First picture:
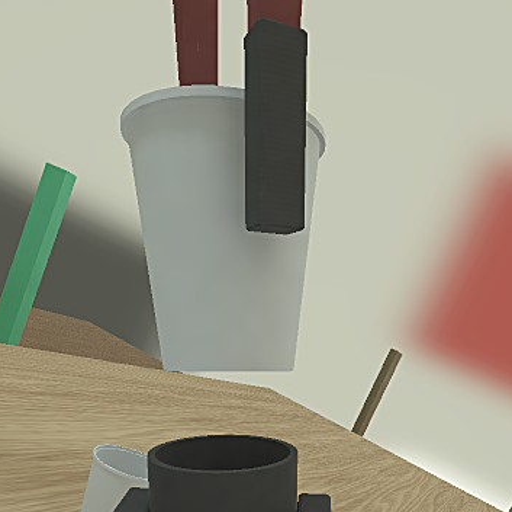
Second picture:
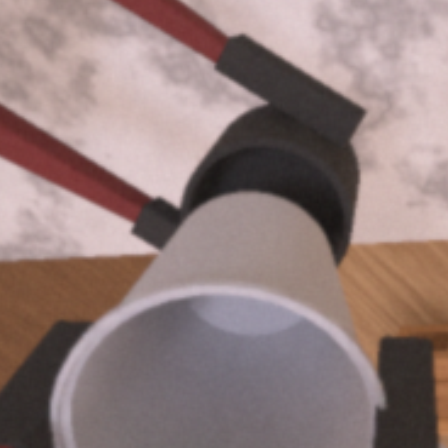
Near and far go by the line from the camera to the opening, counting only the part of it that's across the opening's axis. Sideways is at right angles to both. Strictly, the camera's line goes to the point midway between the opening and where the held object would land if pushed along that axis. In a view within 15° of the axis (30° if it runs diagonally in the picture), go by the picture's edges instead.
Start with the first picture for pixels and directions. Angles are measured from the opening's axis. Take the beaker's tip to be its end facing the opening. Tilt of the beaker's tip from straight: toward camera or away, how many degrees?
Toward, 5°
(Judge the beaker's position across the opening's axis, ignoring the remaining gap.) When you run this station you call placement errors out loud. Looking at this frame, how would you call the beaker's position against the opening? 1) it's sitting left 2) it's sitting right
2
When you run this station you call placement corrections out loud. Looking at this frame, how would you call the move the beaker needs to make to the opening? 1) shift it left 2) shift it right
1
